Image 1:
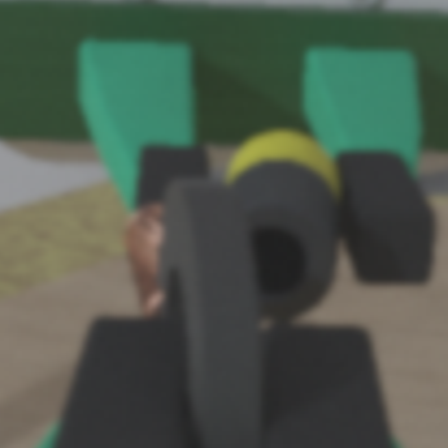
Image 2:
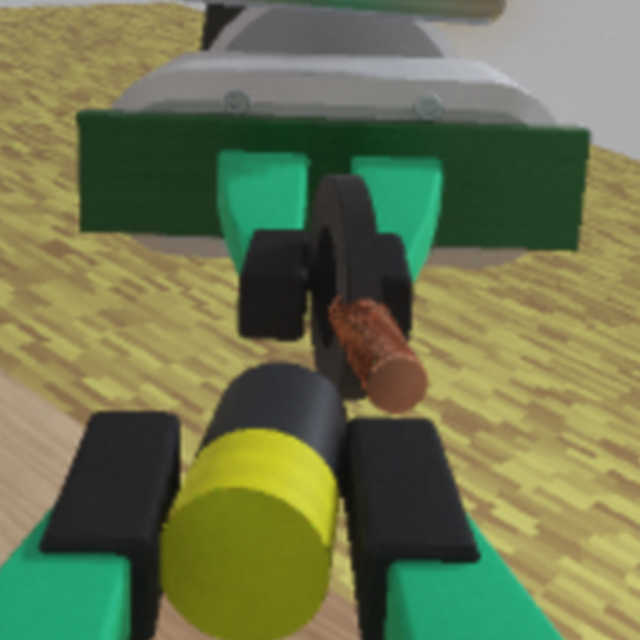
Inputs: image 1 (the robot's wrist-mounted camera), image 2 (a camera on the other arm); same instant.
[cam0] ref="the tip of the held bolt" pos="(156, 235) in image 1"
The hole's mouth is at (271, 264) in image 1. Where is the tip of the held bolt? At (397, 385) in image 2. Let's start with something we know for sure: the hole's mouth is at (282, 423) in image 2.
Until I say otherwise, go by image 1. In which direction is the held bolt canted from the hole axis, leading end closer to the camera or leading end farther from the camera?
farther

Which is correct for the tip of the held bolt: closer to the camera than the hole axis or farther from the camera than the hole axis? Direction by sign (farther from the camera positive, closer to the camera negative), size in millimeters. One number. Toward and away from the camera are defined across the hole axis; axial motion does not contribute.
-1

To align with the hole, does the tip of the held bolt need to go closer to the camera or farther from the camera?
farther

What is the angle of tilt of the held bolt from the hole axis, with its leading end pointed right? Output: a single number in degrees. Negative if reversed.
-14

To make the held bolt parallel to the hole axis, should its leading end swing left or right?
right

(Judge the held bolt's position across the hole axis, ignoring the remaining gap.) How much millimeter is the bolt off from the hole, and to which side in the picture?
11 mm to the left
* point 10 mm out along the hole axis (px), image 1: (264, 307)
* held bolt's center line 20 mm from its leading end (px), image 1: (186, 323)
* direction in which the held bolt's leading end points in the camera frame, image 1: [-0.19, -0.26, 0.95]
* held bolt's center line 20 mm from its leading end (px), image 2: (354, 310)
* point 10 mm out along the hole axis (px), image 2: (294, 381)
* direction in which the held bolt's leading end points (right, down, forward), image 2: [0.13, 0.31, -0.94]
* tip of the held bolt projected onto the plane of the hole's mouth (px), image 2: (397, 398)
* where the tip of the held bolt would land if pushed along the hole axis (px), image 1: (161, 224)
